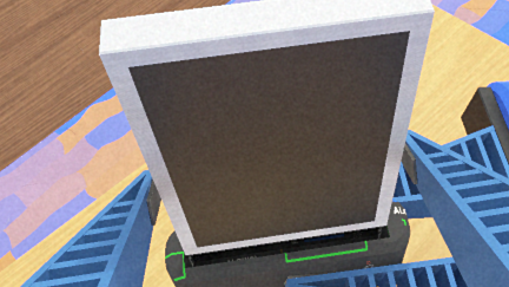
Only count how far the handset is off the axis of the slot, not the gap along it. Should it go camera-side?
Yes.

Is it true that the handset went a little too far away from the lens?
Yes

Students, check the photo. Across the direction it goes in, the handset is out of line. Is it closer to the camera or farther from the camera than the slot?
Farther
